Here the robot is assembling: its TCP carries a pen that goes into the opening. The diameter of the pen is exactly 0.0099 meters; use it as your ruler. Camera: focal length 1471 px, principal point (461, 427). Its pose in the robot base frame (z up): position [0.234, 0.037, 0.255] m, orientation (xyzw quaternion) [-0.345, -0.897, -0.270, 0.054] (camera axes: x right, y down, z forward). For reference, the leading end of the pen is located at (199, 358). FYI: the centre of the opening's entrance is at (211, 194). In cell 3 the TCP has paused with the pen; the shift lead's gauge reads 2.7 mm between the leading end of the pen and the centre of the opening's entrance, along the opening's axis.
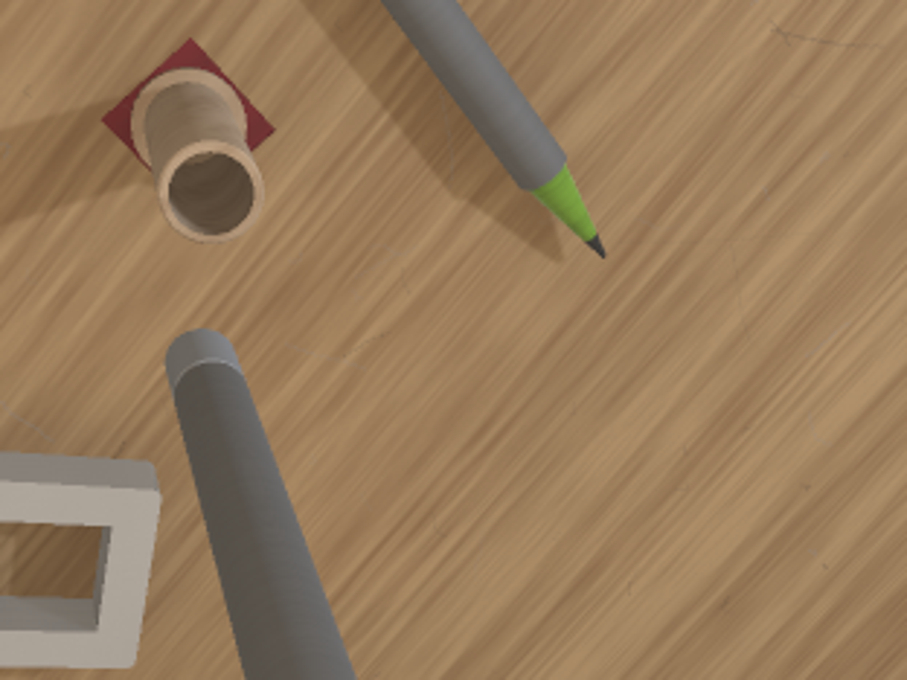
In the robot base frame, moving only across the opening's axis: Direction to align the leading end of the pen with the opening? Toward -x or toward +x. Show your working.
Move to the right ≈ 7.3 mm, along [-0.87, 0.48, 0.04]
Move away from the viewer ≈ -21.9 mm, along [0.49, 0.87, 0.07]
x: 7.3 × -0.87 + -21.9 × 0.49 = -17.1 mm
Answer: -x
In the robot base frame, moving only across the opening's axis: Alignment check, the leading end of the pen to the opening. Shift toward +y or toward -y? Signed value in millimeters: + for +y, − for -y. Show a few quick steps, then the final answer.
Move to the right ≈ 7.3 mm, along [-0.87, 0.48, 0.04]
Move away from the viewer ≈ -21.9 mm, along [0.49, 0.87, 0.07]
y: 7.3 × 0.48 + -21.9 × 0.87 = -15.5 mm
Answer: -15.5
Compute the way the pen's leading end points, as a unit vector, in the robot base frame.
[0.01, 0.03, -1.00]
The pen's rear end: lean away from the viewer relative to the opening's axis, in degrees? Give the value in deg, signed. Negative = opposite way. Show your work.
If it were straight, the pen would be seen about 21° from end-on
It's seen about 23° from end-on
Its rear end leans 23 - 21 = 2° away from the viewer, so its leading end points toward the viewer
Answer: 2
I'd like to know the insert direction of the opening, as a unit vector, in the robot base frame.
[0.00, 0.08, -1.00]
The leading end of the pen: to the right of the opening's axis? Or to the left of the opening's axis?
left
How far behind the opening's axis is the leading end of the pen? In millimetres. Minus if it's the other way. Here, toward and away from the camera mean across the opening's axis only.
21.9
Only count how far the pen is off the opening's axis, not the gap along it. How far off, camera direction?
21.9 mm too far from the camera.
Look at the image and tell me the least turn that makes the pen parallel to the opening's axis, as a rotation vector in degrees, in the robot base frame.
[3, 1, 0]
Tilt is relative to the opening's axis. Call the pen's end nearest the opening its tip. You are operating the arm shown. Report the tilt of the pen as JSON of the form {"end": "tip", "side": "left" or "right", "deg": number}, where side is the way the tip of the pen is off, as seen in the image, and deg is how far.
{"end": "tip", "side": "left", "deg": 2}
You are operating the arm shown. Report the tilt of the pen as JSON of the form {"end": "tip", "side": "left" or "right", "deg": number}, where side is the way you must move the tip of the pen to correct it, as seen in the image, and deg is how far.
{"end": "tip", "side": "right", "deg": 2}
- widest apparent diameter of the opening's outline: 86 px
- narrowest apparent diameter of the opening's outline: 83 px
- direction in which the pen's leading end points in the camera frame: [-0.27, -0.42, 0.86]
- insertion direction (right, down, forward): [-0.23, -0.40, 0.89]
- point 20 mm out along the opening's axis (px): (224, 234)
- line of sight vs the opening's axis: 15 degrees
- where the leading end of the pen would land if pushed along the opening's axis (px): (198, 352)
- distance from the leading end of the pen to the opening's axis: 23.1 mm
